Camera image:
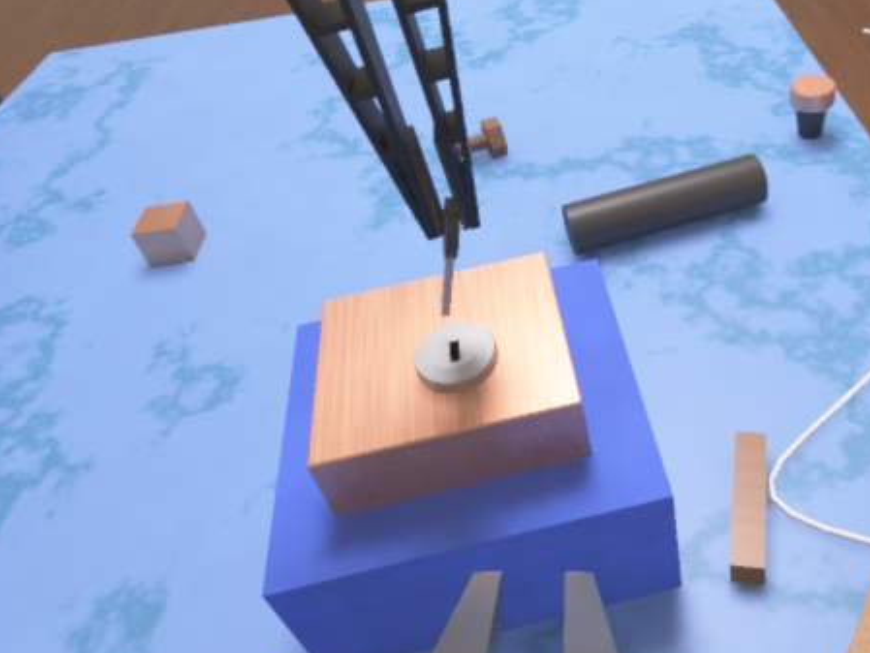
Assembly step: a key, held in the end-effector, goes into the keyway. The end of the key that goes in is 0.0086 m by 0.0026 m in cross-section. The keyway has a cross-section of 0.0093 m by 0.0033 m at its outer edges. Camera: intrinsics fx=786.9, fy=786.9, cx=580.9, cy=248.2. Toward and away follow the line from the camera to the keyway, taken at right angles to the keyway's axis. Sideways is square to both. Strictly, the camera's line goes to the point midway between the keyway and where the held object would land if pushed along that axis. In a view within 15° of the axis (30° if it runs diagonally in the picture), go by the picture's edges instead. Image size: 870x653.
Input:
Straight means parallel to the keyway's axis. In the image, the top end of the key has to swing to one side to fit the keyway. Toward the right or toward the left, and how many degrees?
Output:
Toward the left, 16°

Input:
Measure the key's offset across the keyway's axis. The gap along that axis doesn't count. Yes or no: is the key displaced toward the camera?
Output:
No

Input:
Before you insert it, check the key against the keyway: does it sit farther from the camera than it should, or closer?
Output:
Farther
